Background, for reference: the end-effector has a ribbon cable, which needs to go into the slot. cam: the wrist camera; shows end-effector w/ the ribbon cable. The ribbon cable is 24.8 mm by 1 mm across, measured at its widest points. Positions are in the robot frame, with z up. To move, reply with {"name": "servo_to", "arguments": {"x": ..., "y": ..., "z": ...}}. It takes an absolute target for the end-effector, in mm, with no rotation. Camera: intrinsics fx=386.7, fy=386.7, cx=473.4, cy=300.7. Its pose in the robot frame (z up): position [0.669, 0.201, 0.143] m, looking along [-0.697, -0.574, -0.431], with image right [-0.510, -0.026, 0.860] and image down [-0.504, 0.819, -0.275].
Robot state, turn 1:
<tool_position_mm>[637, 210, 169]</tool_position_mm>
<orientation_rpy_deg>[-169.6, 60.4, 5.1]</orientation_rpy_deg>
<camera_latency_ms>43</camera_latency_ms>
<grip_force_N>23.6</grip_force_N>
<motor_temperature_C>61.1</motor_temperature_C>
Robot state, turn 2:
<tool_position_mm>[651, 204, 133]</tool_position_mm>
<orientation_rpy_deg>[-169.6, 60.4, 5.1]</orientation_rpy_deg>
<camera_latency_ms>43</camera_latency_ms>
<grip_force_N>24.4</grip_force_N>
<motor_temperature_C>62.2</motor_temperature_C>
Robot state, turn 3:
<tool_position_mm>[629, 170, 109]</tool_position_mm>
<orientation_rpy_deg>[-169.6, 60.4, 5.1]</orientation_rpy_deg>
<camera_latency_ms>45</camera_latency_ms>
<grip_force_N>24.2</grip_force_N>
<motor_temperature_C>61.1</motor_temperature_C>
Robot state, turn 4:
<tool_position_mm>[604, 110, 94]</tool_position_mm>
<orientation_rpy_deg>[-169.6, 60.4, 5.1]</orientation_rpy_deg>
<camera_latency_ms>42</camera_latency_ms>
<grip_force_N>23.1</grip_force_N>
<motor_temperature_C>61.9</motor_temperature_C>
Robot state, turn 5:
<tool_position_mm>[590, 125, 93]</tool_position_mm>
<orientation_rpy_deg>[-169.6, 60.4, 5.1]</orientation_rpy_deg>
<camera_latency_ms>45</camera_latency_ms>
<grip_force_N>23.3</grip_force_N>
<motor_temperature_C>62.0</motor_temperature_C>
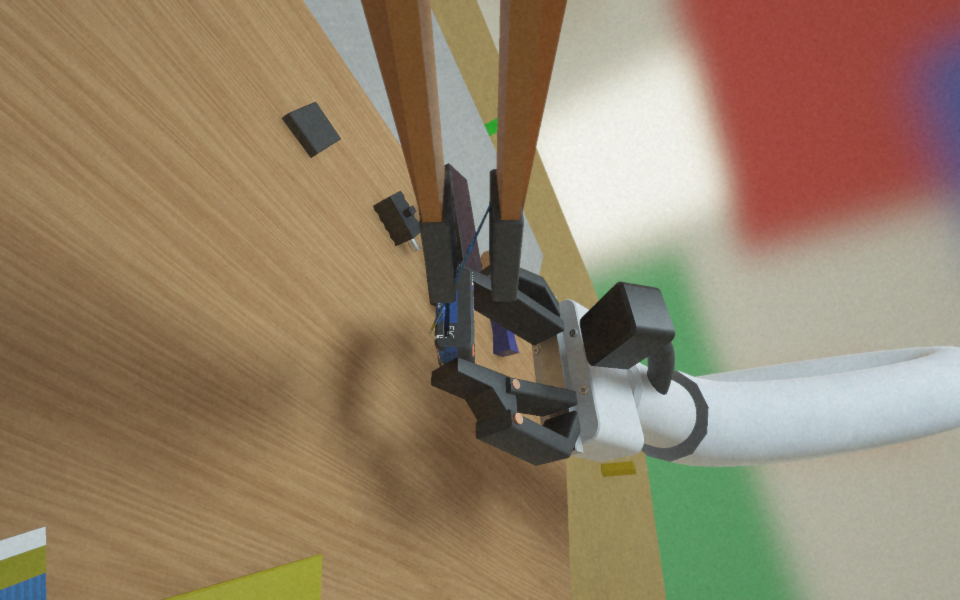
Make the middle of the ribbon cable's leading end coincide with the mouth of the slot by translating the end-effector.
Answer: {"name": "servo_to", "arguments": {"x": 580, "y": 119, "z": 88}}
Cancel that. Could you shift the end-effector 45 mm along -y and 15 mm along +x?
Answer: {"name": "servo_to", "arguments": {"x": 605, "y": 80, "z": 93}}
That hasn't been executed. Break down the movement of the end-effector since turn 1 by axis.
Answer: [-47, -85, -76]
